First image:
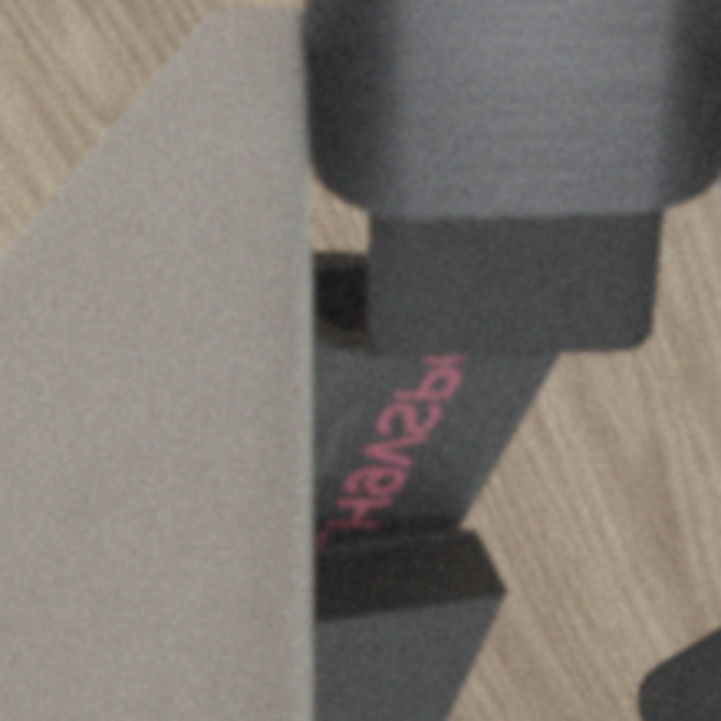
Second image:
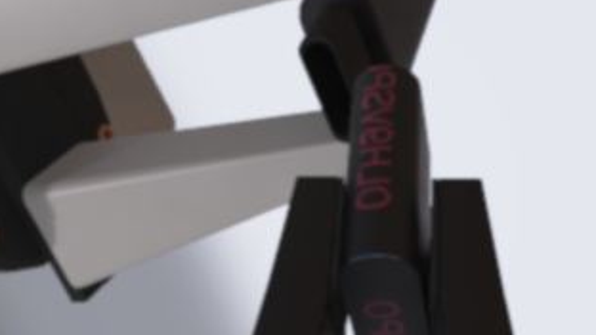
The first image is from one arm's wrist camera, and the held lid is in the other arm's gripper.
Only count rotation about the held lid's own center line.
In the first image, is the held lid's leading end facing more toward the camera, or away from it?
toward

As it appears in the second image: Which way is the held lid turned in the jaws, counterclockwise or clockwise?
counterclockwise
